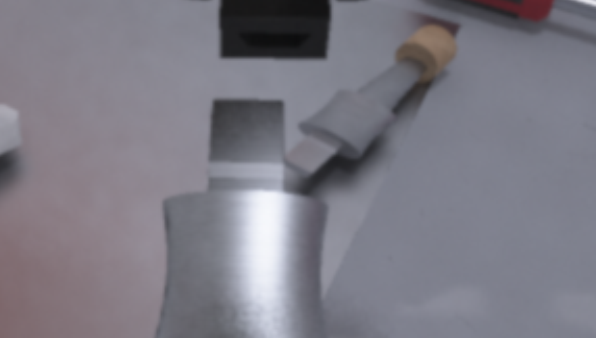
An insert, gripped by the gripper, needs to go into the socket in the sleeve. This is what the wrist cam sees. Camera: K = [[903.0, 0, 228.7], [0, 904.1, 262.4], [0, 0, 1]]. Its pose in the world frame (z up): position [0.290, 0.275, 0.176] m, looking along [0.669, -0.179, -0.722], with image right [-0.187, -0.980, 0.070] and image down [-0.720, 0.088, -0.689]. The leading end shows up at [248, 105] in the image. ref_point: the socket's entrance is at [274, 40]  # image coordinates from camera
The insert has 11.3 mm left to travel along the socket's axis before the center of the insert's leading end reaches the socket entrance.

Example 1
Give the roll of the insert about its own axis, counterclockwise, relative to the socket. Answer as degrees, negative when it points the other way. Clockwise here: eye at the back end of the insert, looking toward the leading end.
-1
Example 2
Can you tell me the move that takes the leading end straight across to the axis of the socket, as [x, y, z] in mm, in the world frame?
[-1.1, -3.4, 1.9]
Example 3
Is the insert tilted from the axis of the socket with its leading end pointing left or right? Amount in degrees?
0°
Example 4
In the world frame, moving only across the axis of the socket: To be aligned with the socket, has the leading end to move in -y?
yes
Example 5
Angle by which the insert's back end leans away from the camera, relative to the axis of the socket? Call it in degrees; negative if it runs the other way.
0
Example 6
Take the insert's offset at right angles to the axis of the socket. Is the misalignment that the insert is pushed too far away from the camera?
Yes
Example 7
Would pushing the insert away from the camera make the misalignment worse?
Yes
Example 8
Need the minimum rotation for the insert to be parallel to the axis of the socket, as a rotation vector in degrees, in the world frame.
[0, 0, 0]
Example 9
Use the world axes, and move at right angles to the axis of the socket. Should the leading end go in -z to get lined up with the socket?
no
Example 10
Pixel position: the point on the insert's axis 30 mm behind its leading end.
[243, 286]
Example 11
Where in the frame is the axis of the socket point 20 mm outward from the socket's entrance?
[273, 146]
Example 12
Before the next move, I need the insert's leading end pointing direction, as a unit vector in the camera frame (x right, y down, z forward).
[0.03, -0.86, 0.51]
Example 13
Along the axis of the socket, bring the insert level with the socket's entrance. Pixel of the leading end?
[249, 47]
